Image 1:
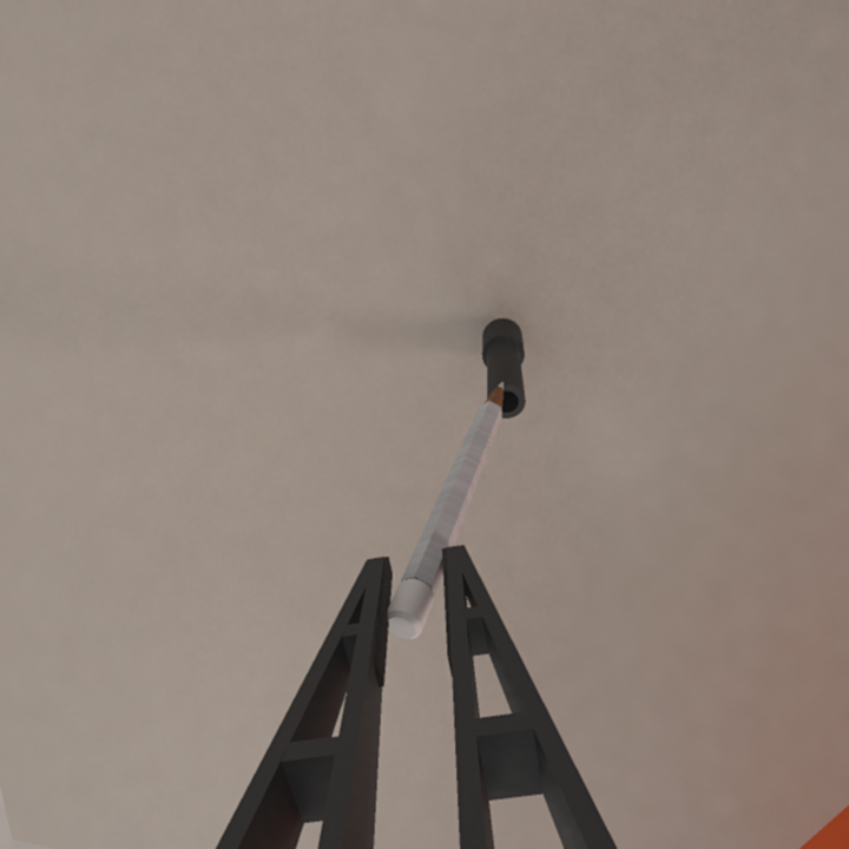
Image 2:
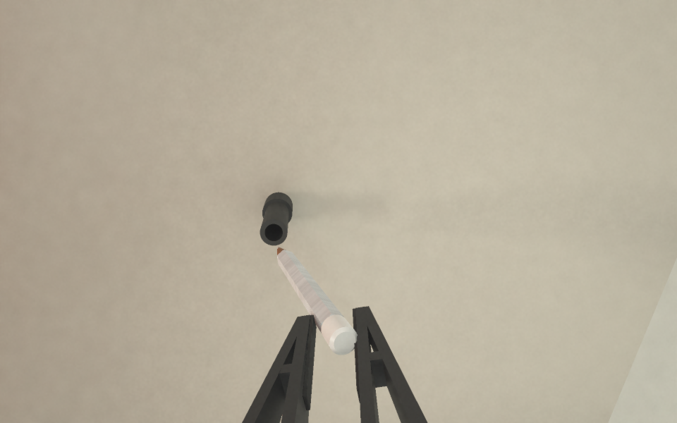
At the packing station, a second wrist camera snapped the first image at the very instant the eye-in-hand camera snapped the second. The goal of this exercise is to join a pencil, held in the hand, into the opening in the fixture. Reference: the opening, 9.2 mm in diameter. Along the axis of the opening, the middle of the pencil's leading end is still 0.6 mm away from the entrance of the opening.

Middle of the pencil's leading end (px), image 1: (502, 383)
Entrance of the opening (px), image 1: (506, 401)
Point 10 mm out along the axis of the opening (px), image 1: (507, 415)
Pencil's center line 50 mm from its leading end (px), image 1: (469, 464)
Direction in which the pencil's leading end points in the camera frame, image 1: [0.30, -0.52, 0.80]
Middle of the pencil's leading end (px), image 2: (277, 247)
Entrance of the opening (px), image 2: (273, 232)
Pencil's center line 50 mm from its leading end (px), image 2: (298, 277)
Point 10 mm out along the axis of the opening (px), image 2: (272, 238)
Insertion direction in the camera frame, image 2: [-0.09, -0.23, 0.97]
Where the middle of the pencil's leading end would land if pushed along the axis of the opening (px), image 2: (277, 247)
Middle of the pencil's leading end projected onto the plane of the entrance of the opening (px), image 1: (502, 382)
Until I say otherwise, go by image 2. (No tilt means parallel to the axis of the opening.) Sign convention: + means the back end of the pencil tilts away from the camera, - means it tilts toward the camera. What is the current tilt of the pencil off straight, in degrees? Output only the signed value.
-5
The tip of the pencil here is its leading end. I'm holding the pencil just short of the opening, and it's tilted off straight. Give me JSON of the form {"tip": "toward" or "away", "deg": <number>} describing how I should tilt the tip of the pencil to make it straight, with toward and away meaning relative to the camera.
{"tip": "toward", "deg": 5}
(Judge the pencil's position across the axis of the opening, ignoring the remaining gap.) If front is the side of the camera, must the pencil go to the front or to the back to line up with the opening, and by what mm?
To the front, 7 mm.
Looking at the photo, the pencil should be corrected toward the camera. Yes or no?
Yes
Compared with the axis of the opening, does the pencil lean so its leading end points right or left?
Left
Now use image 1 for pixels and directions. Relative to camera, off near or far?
Near
